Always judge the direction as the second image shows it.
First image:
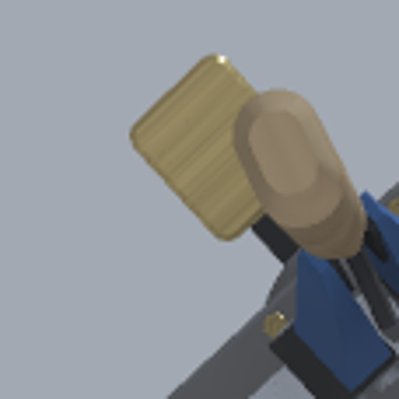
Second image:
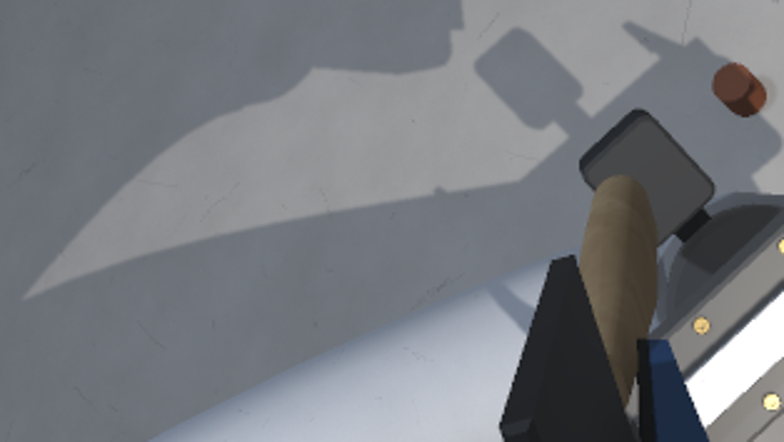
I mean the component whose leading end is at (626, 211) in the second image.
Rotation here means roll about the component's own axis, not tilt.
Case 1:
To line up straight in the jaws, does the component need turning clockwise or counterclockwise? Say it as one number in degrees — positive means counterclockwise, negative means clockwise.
-17
